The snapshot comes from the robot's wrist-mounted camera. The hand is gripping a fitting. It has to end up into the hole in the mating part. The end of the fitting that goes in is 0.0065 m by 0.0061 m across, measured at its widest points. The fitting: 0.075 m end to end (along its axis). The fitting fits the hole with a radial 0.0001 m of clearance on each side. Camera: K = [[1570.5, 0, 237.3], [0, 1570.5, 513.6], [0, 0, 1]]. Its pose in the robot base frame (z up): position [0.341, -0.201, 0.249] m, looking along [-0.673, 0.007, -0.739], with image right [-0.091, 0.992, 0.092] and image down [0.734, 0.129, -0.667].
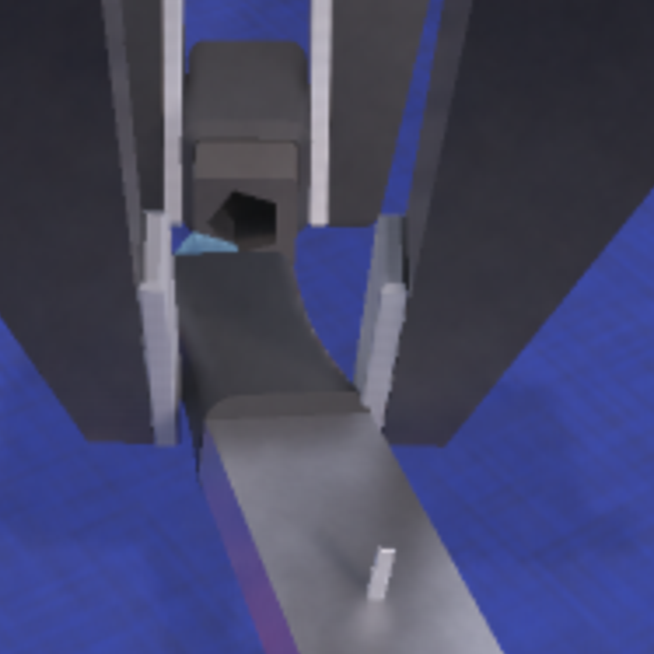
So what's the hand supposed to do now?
Swing the fitting's back end 14.6° left, pivoting on its tip. Turn it 6.3° counterclockwise, as seen from its back end. Shift the fitting 3.9 mm right and 0.9 mm away from the camera. Then push it straight in.

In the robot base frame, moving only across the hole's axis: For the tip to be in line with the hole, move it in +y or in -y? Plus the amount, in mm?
+y, 3.9 mm

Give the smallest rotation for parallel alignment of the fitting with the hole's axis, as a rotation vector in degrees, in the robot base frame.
[2, 2, -14]

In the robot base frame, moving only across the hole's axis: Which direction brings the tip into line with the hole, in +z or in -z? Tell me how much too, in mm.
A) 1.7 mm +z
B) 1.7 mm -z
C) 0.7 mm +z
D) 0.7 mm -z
D

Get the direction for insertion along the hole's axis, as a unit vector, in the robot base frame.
[-0.99, -0.07, -0.15]
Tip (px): (200, 263)
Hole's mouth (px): (245, 223)
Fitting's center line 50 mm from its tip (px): (379, 649)
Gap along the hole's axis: 9.2 mm
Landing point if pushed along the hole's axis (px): (203, 212)
